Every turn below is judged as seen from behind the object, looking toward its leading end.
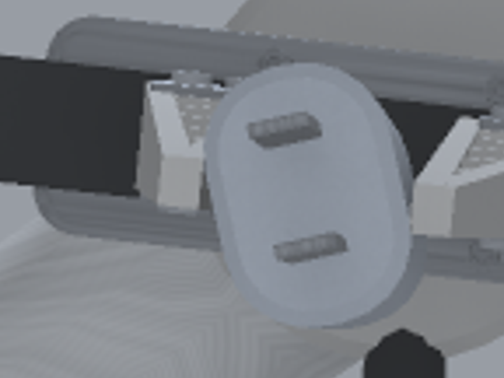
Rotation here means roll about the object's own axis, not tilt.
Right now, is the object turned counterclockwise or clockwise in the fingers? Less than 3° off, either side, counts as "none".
Clockwise
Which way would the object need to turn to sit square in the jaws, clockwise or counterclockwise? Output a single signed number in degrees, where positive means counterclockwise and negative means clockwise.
19
